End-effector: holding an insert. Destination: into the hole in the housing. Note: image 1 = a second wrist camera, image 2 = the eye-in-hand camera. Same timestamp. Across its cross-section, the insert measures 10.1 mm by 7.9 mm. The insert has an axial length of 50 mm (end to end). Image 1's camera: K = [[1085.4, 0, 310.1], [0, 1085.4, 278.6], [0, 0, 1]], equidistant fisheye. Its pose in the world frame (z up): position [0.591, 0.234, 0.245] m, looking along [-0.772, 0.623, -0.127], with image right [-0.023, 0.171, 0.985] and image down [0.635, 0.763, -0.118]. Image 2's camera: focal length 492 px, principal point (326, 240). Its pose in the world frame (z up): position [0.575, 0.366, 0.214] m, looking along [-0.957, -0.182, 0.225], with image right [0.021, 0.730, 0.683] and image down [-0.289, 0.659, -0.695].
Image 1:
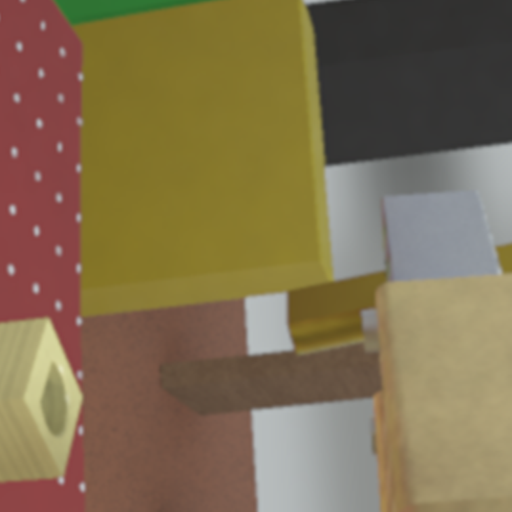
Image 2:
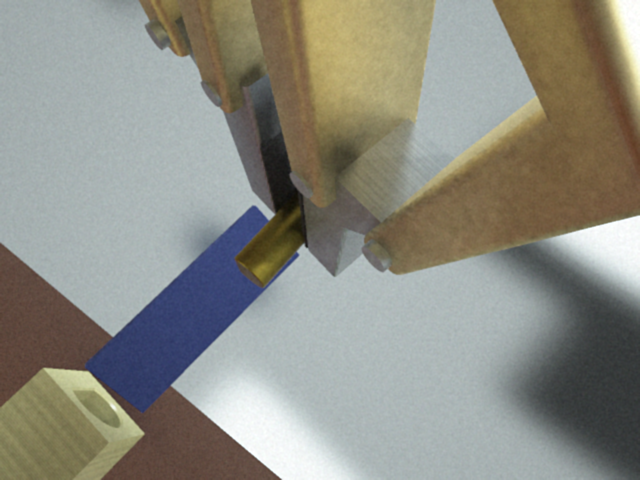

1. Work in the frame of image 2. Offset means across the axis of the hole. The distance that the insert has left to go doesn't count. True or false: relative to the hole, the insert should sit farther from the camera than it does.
False

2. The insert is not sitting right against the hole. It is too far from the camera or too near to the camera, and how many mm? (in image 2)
Too far from the camera, by 10.1 mm.

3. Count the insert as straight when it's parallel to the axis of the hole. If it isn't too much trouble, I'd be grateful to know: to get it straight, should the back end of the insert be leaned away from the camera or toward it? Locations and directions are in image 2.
Toward

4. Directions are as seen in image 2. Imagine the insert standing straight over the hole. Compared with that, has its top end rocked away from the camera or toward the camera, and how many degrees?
Away from the camera, 4.6 degrees.

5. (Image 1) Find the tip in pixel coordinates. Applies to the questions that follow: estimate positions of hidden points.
(291, 322)

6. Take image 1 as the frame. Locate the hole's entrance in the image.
(55, 397)

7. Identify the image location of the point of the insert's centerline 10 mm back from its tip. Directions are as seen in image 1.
(356, 308)

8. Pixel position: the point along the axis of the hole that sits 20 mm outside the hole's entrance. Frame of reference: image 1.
(183, 384)

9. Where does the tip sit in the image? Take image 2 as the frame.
(246, 272)

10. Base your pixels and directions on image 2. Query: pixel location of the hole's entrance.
(97, 403)

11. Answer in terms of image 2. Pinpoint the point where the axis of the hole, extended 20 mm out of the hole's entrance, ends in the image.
(181, 321)

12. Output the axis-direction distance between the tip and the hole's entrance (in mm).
35.6 mm

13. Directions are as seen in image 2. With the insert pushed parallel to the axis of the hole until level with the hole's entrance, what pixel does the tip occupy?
(117, 399)

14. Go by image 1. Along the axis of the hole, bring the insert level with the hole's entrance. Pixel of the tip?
(66, 347)

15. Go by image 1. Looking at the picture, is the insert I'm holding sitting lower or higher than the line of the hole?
higher

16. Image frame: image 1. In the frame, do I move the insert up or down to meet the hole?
down
